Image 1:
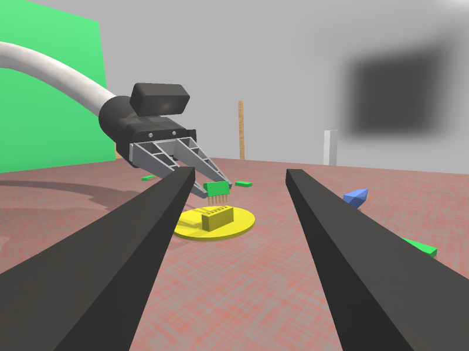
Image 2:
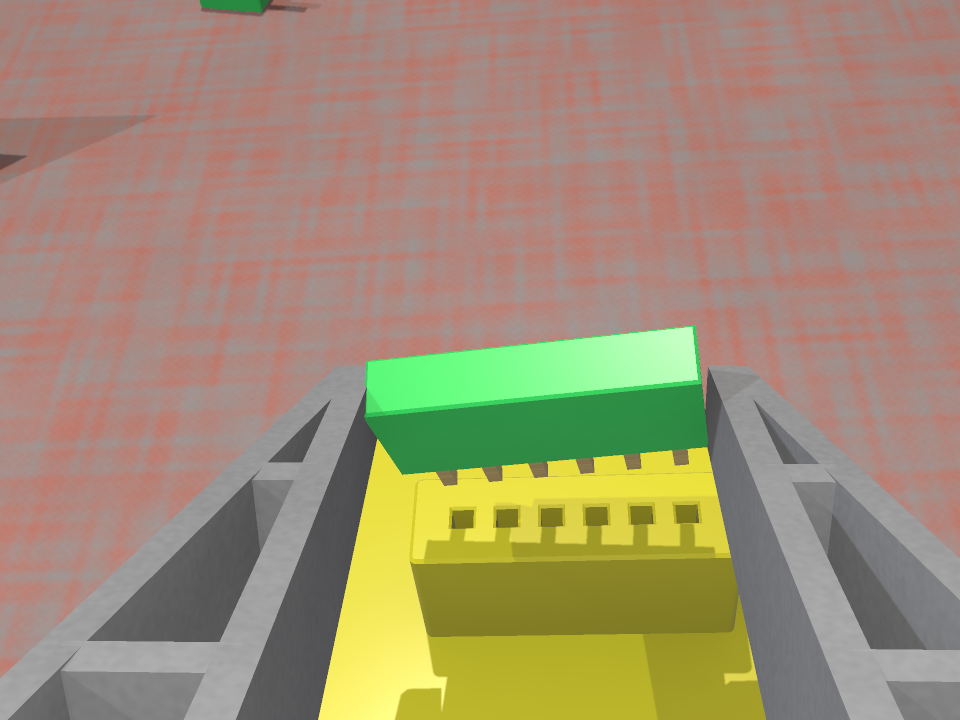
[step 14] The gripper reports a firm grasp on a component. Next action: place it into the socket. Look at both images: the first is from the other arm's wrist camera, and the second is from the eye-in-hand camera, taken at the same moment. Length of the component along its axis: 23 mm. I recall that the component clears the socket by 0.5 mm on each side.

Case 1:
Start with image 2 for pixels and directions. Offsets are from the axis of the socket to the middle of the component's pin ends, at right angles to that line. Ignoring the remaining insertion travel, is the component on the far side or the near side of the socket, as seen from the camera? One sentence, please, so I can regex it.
It is on the far side.

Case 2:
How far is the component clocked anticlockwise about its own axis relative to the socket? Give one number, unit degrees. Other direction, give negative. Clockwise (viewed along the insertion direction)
0

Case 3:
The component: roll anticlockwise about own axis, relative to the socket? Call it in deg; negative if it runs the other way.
0

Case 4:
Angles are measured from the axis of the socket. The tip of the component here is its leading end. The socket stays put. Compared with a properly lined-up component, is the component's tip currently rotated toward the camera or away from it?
The tip is rotated 13° away from the camera.

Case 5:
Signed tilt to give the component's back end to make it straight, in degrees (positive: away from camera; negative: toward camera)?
+13°

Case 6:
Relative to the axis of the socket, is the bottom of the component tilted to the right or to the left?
right
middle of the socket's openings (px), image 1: x=217, y=210
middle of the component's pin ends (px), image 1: x=218, y=203
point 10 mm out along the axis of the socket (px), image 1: x=217, y=201
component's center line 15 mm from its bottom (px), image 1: x=217, y=189
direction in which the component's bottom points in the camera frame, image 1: [0.12, 0.99, -0.06]
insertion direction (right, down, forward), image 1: [0.04, 0.98, 0.18]
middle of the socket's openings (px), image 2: x=574, y=515
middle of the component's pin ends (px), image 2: x=564, y=469
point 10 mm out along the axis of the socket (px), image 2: x=571, y=461
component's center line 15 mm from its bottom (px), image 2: x=541, y=408
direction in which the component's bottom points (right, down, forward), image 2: [0.21, 0.47, 0.86]
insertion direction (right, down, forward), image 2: [0.08, 0.67, 0.74]
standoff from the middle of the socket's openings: 7.5 mm
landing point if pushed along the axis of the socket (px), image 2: x=566, y=508
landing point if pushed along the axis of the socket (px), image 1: x=219, y=210

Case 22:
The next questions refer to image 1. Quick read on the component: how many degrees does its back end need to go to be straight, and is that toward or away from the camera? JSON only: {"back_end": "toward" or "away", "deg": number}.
{"back_end": "toward", "deg": 15}
